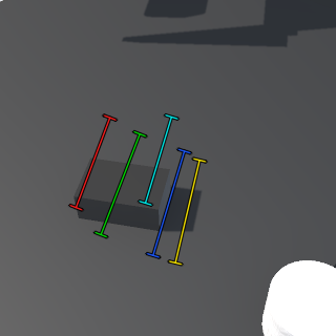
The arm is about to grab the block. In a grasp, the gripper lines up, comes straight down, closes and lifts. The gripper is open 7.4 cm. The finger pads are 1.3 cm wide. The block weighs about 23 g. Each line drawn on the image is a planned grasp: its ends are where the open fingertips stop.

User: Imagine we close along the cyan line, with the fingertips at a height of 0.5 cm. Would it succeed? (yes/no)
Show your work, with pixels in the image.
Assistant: Open fingertips: (145, 203) and (171, 116)
Way in: a finger hits the block at (153, 188).
Answer: no
